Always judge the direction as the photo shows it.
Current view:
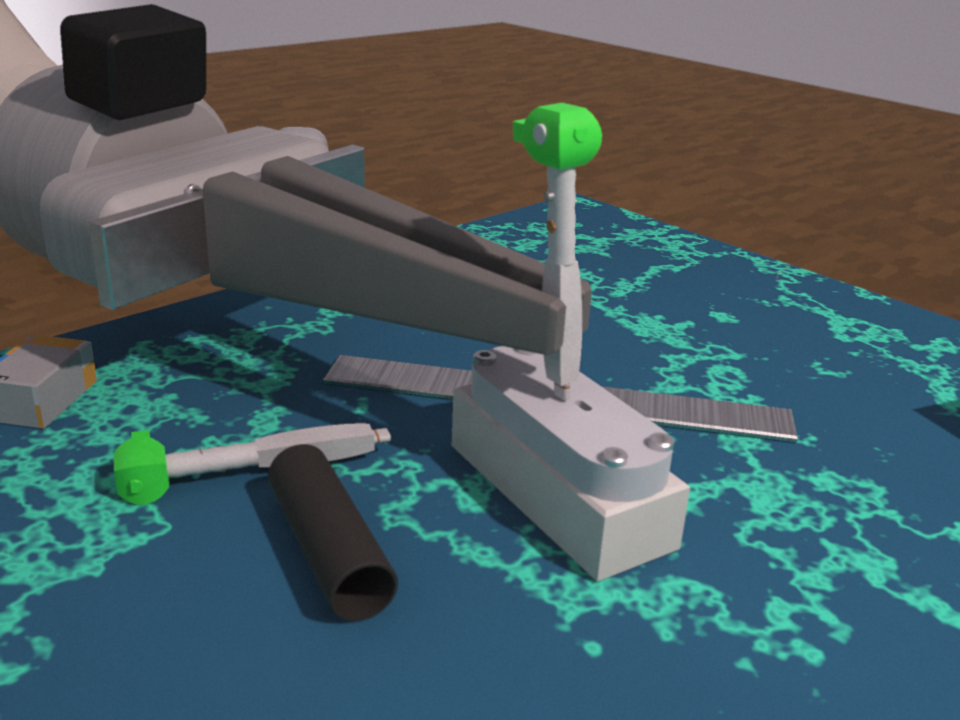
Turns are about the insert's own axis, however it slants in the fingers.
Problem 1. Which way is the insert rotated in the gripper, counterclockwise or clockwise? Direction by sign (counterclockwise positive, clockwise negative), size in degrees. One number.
-23

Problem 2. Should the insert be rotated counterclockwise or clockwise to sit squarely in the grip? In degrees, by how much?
Counterclockwise, 23°
